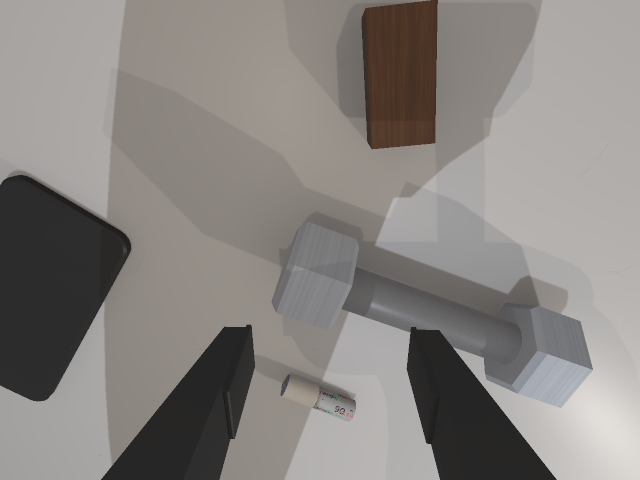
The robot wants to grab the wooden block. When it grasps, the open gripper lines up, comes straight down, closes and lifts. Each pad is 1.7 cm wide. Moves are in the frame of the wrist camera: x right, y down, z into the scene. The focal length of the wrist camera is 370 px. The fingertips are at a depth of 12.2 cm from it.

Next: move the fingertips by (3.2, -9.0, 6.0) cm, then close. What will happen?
It's held firmly, and lifts cleanly.
